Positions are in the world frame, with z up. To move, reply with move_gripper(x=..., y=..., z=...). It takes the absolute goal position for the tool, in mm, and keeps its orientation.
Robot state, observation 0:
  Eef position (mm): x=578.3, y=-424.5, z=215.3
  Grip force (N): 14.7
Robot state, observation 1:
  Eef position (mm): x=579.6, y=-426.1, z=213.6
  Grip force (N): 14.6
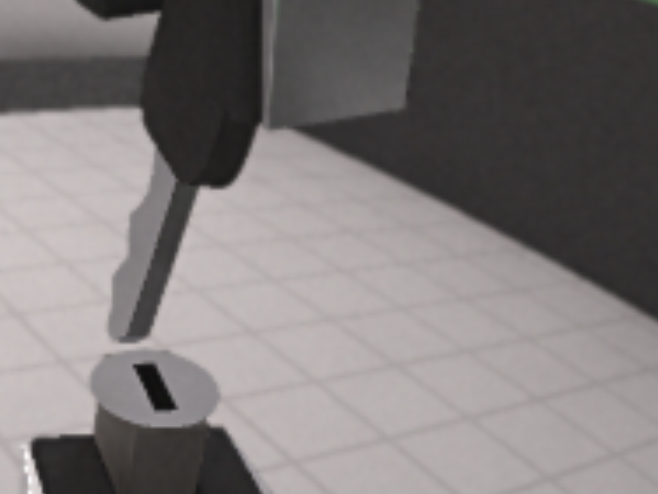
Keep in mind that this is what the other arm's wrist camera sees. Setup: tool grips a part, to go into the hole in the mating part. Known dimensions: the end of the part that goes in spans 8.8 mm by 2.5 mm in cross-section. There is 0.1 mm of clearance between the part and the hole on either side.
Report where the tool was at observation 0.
x=578.3, y=-424.5, z=215.3

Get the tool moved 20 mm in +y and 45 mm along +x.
move_gripper(x=624.6, y=-406.1, z=213.6)
